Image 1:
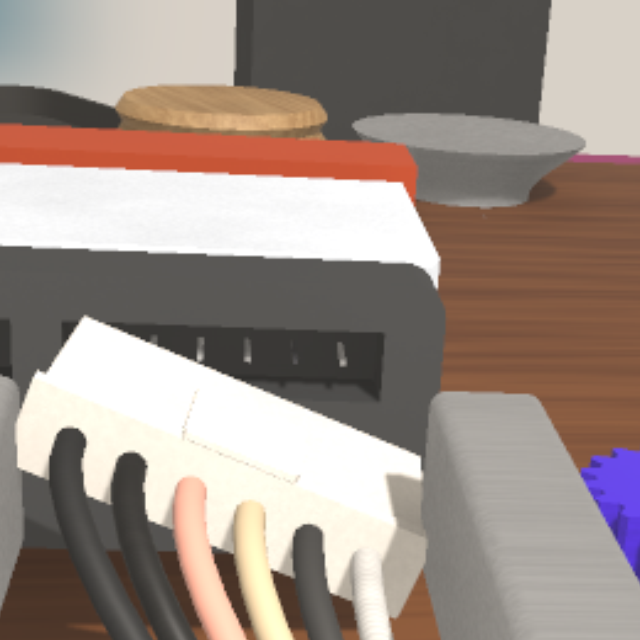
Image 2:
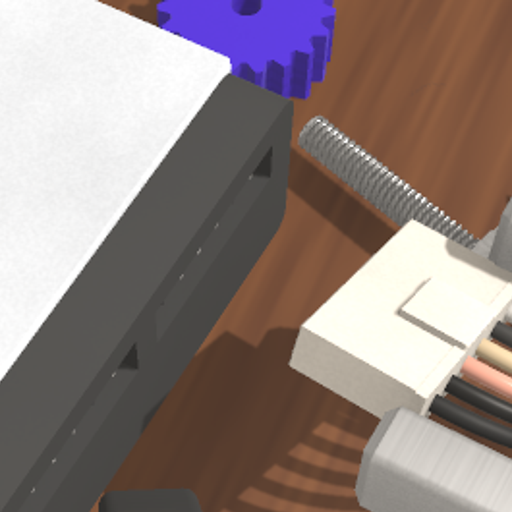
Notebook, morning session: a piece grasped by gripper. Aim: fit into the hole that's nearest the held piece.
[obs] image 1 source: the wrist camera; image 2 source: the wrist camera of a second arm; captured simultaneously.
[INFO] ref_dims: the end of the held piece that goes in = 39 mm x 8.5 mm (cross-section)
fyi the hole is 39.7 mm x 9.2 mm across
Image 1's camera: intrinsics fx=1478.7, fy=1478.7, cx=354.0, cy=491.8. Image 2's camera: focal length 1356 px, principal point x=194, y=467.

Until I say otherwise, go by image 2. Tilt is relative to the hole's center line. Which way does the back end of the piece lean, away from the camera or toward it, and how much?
Toward the camera, 3 degrees.
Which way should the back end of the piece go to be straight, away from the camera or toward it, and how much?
Away from the camera, 3 degrees.
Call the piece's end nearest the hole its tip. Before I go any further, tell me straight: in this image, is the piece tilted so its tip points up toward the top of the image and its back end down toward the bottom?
Yes
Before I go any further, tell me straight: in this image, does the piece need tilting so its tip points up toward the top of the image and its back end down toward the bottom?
No
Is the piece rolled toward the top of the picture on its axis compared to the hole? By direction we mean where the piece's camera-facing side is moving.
Yes
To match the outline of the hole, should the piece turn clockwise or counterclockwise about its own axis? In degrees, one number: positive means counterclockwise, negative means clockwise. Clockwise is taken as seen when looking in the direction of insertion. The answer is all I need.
+20
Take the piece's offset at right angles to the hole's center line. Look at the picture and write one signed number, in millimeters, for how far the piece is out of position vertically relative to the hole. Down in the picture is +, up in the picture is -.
-2.6 mm
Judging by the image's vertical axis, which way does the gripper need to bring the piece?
Down
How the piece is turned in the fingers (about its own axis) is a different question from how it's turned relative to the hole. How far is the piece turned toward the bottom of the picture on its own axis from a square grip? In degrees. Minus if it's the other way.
-20
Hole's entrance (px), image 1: x=223, y=362
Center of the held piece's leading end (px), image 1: x=240, y=420
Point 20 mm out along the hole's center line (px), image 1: x=221, y=418
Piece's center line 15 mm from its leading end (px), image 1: x=228, y=471
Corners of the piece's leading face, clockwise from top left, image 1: x=84, y=315, x=420, y=455, x=388, y=520, x=57, y=384
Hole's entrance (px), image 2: x=215, y=242
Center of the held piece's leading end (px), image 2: x=351, y=288
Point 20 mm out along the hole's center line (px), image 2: x=319, y=290
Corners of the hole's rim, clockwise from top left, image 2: x=272, y=144, x=270, y=177, x=157, y=342, x=155, y=313
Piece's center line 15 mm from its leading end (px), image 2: x=430, y=331
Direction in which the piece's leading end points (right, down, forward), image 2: [-0.82, -0.51, 0.26]
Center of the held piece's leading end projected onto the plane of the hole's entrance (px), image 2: x=221, y=227
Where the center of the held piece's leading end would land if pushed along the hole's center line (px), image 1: x=240, y=351
